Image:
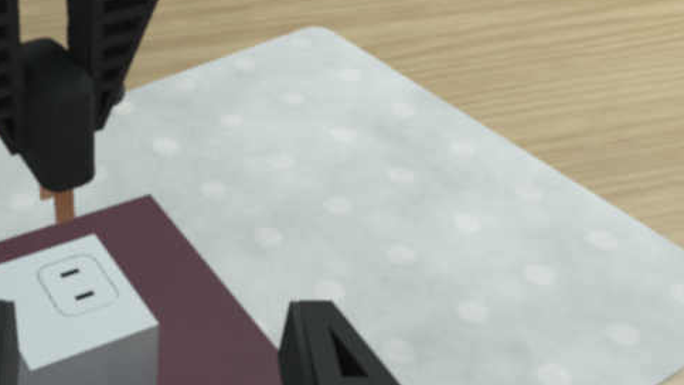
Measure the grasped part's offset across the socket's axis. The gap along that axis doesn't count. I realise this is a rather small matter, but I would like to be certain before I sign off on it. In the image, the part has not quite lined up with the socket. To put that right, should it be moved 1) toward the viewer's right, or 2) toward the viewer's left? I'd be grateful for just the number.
1
